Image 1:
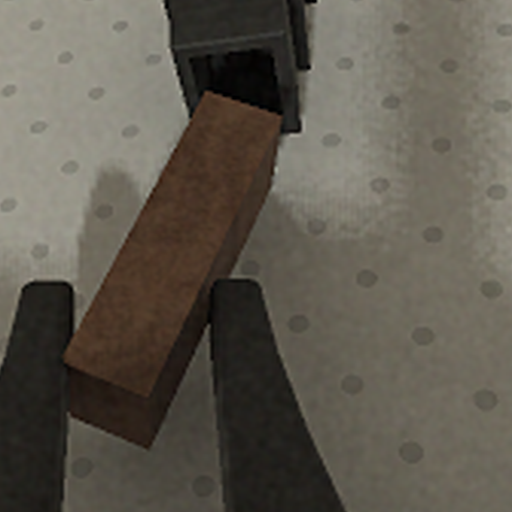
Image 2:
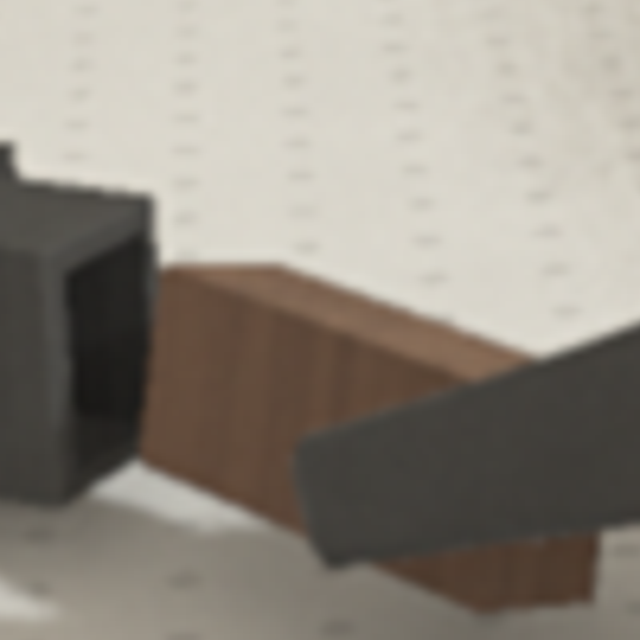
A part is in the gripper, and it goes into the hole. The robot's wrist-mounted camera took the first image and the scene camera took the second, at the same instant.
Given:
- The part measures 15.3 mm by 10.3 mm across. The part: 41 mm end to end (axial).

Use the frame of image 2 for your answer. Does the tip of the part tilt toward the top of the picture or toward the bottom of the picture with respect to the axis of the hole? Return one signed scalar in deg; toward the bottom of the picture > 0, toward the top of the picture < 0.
-8
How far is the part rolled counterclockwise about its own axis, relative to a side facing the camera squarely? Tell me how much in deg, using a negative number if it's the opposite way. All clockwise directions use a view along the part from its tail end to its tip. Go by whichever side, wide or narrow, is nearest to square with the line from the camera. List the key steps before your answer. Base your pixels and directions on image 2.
Across its tip, its midline runs from (196, 462) to (219, 262)
Square to the camera, that would run from (168, 458) to (246, 267)
So it's rolled about 19° counterclockwise
Final answer: 19
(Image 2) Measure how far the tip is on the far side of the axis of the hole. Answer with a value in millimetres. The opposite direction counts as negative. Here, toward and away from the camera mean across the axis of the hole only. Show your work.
Image 2: tip at (207, 362), hole at (110, 350)
Image 1: tip at (240, 140), hole at (238, 93)
Let g be the gap along the axis, d the offset away from image 2's camera, and s the offset downward in image 2
s ≈ -0.2 mm
In image 2 it looks 7.2 mm out along the axis: 0.84 g + 0.54 d = 7.2
In image 1 it looks 0.0 mm across the axis (right is positive): 0.96 d - 0.28 s = 0.0
Solving: g = 8.6 mm, d = -0.1 mm
Final answer: -0.1
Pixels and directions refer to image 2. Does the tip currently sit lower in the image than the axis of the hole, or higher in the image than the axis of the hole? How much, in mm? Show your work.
Tip at (207, 362), hole at (110, 350)
Gap along the axis ≈ 8.7 mm
Pushed straight in, it lands at (110, 348)
Its miss has a component of 2.8 px toward the top of the picture
Scale that way ≈ 13.35 px/mm
Offset = 2.8 / 13.35 = 0.2 mm
Final answer: 0.2 mm higher
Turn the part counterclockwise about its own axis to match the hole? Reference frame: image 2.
yes
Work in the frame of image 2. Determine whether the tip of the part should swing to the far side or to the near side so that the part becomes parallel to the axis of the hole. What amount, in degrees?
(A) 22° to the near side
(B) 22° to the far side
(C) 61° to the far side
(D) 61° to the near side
A
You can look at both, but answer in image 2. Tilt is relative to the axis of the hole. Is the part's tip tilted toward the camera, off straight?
No.
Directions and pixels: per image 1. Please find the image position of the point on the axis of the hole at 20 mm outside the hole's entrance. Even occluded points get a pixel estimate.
(242, 209)
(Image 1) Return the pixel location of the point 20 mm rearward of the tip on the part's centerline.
(180, 260)
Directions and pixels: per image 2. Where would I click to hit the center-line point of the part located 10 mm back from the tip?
(285, 393)
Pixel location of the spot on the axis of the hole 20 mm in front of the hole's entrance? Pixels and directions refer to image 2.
(338, 385)
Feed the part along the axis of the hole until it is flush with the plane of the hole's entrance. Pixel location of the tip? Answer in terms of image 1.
(238, 92)
